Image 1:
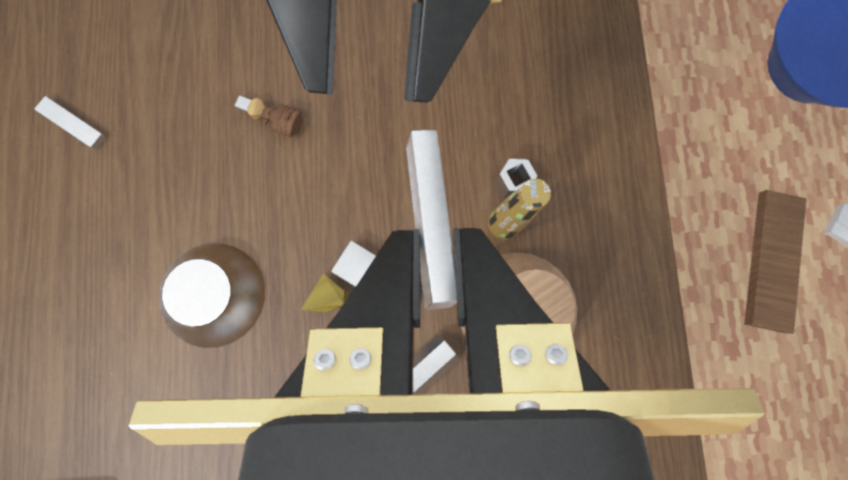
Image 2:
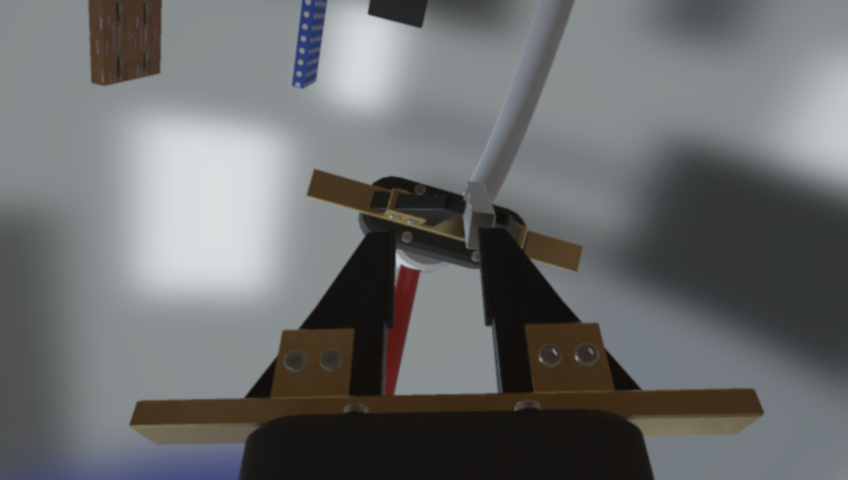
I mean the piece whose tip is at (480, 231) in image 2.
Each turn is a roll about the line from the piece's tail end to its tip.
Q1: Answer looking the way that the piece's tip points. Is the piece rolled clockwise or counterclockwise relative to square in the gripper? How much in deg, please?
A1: clockwise, 10.9°

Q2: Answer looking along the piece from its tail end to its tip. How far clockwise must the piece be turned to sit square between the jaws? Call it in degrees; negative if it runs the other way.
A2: -10.9

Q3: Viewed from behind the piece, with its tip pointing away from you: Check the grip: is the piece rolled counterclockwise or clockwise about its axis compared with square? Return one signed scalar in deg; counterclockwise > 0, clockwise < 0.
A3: -10.9

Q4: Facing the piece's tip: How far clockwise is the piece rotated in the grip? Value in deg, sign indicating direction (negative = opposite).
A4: -10.9
